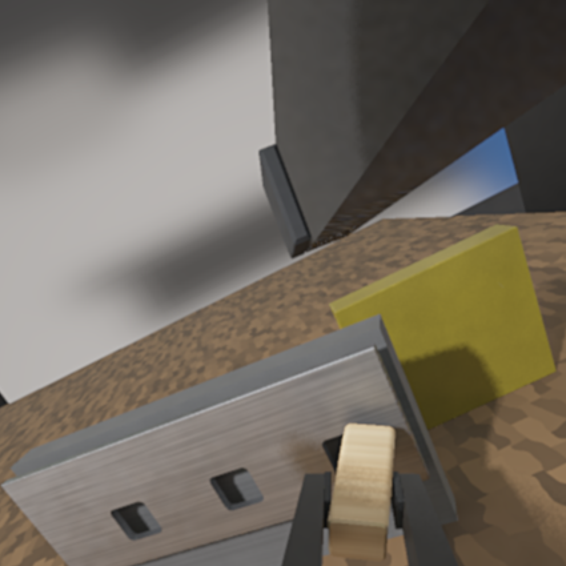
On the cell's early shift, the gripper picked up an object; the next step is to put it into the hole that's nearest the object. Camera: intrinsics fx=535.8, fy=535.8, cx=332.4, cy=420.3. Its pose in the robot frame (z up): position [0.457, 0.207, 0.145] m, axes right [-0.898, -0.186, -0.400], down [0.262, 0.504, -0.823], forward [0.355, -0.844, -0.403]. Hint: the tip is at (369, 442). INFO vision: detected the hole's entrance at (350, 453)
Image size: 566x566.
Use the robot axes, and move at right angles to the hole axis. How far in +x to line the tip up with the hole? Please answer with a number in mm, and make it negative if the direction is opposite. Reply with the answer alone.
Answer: 10
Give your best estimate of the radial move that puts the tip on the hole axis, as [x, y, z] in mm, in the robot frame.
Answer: [9.6, 0.9, -4.5]
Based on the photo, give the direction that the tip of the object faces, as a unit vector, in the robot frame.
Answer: [-0.01, -0.99, 0.15]
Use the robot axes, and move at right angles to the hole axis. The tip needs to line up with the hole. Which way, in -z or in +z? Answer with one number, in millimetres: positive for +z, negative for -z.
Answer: -5
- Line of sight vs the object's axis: 41 degrees
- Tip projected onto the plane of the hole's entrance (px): (370, 436)
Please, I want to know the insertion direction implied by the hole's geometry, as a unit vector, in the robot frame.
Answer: [0.09, -1.00, 0.00]
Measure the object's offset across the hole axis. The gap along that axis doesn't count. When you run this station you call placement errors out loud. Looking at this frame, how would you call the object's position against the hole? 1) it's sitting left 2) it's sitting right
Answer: 2
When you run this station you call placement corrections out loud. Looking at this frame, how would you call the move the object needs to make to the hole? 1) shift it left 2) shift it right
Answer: 1
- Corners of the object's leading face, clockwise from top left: (347, 424), (393, 427), (390, 461), (347, 457)
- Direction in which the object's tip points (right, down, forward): [0.13, -0.62, 0.77]
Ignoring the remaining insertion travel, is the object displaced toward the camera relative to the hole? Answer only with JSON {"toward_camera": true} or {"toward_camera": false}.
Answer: {"toward_camera": true}
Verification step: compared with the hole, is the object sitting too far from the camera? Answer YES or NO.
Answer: NO
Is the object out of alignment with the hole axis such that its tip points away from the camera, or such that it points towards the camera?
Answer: Towards
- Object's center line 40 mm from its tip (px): (358, 530)
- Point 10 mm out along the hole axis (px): (348, 468)
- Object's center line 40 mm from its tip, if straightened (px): (363, 513)
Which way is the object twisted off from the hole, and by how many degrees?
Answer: Clockwise, 24°
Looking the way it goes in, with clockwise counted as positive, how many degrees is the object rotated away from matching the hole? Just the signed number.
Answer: +24
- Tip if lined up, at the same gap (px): (349, 460)
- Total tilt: 10 degrees
